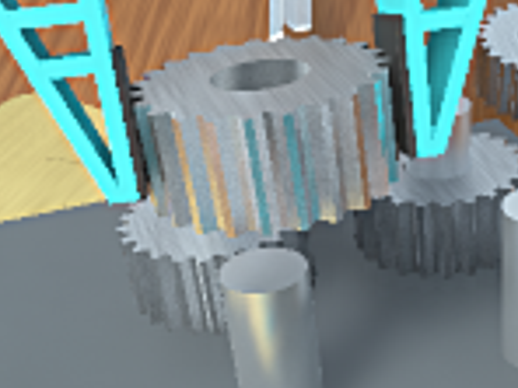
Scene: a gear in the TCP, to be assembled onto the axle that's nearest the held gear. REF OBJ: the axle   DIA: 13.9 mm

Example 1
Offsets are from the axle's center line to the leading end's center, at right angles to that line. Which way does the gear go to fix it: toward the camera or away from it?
Toward the camera, 3.4 mm.
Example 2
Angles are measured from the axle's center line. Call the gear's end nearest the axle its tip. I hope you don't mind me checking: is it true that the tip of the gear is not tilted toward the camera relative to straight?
No
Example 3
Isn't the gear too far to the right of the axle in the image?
Yes
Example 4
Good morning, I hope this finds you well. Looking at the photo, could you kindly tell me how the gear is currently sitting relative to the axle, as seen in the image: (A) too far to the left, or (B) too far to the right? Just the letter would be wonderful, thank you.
B
